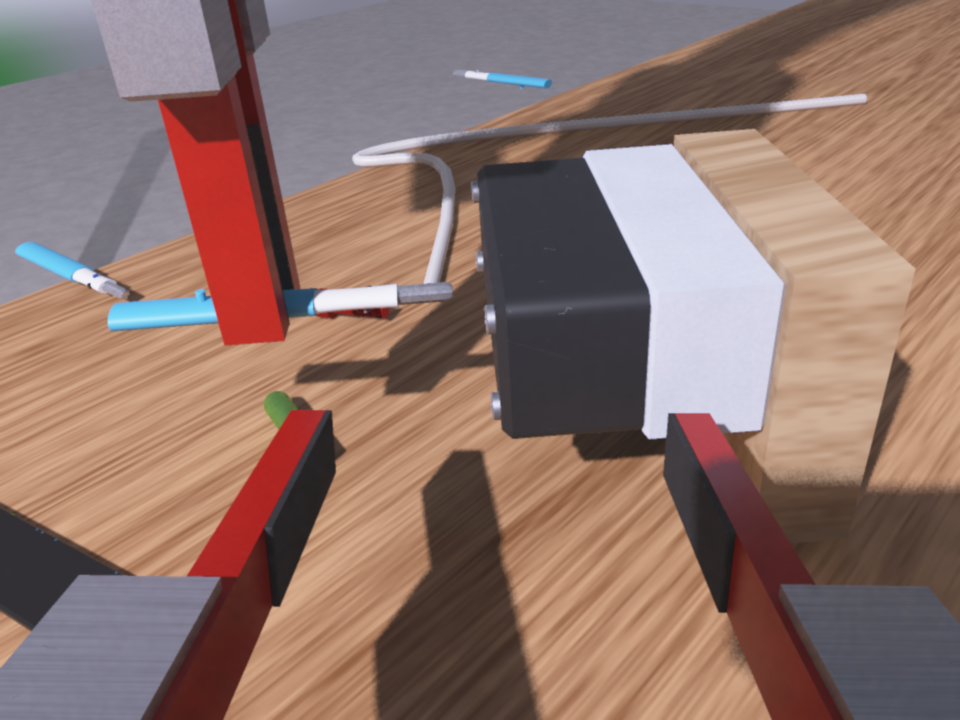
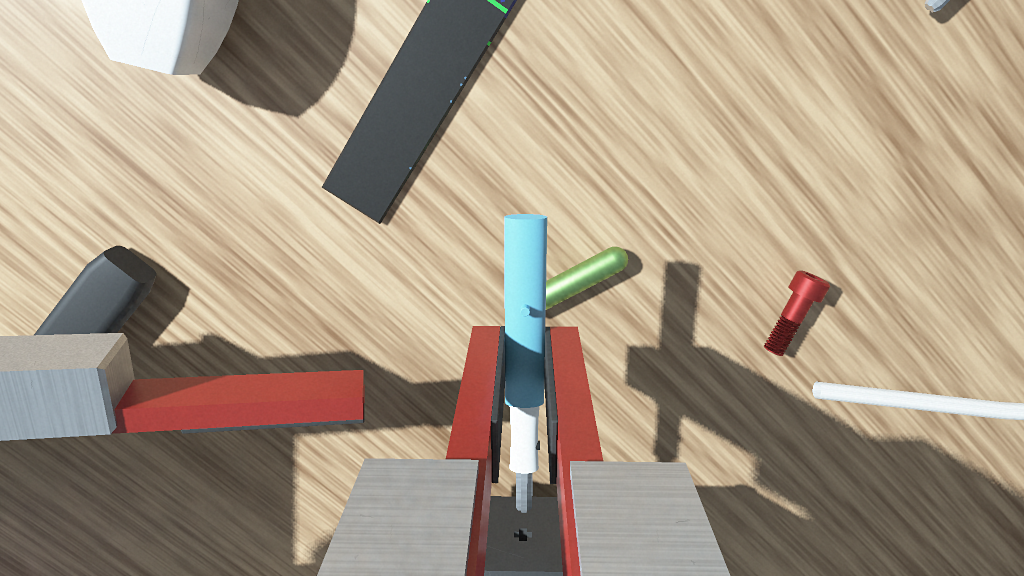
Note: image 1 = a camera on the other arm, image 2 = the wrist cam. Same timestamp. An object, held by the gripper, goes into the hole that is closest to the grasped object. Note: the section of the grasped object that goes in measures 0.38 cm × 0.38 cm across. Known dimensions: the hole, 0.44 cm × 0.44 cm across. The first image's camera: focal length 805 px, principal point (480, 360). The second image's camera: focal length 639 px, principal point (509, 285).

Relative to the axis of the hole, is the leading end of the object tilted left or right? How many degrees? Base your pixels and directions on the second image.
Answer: 0°
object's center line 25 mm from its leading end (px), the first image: (333, 300)
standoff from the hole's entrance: 7.6 mm
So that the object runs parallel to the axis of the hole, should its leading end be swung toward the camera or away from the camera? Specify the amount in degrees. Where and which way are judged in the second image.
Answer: 0°
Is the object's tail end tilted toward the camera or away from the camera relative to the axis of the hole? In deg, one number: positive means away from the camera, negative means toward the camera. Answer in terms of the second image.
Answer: 0
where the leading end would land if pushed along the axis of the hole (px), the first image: (488, 288)
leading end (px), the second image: (523, 509)
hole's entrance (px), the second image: (523, 534)
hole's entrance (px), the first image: (488, 289)
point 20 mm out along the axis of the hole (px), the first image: (393, 297)
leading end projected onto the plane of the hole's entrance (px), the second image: (523, 535)
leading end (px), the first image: (452, 291)
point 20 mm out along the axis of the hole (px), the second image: (523, 464)
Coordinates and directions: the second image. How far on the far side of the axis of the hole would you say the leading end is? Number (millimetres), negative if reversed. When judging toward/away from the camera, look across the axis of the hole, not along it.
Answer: -0.2
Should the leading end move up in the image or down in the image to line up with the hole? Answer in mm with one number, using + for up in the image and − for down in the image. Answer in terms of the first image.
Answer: -0.2
